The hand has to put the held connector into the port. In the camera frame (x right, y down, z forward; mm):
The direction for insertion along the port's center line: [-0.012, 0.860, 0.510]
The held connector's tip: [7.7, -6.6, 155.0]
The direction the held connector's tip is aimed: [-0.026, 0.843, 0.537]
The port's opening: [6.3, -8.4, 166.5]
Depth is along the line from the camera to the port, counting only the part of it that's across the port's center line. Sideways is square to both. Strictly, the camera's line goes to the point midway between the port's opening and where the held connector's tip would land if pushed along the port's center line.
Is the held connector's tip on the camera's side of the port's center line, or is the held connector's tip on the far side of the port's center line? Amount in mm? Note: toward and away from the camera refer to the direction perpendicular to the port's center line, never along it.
10.7 mm to the camera's side
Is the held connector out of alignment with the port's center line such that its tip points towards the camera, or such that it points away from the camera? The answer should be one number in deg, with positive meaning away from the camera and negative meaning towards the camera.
1.8
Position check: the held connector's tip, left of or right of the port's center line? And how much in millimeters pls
2.0 mm right
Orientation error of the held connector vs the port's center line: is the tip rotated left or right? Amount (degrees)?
0.9° left
